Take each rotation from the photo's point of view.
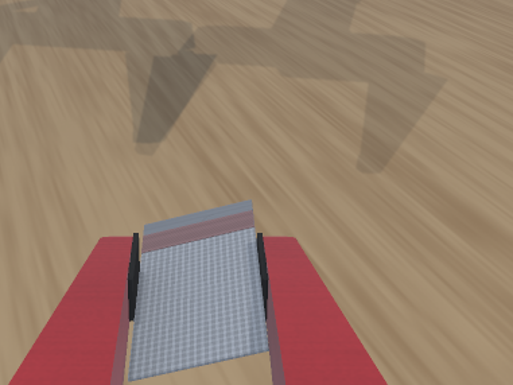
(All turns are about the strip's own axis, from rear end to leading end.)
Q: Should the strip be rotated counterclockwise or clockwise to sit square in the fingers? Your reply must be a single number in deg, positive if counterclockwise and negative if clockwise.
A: -15
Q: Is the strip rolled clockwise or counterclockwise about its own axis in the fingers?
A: Counterclockwise
